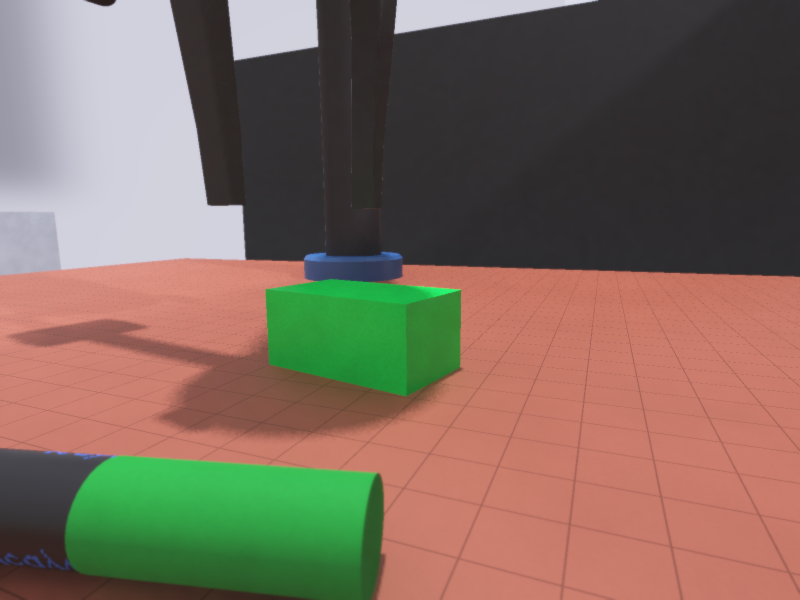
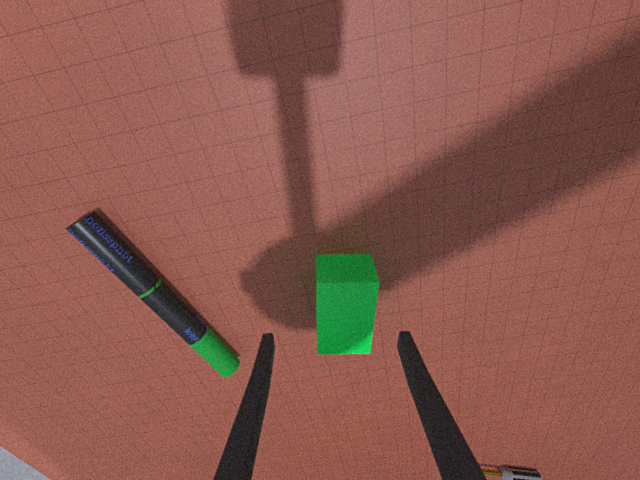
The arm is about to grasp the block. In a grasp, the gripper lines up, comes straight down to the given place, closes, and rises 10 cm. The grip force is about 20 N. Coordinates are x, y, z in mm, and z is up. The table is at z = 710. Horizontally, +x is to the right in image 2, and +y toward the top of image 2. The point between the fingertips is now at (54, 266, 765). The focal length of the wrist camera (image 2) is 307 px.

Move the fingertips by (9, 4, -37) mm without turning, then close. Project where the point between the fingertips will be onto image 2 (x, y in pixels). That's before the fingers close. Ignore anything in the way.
(348, 284)

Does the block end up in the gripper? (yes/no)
yes

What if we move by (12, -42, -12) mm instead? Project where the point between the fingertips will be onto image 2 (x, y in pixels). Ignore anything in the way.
(352, 372)

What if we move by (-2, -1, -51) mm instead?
(328, 277)

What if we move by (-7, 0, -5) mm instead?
(320, 332)
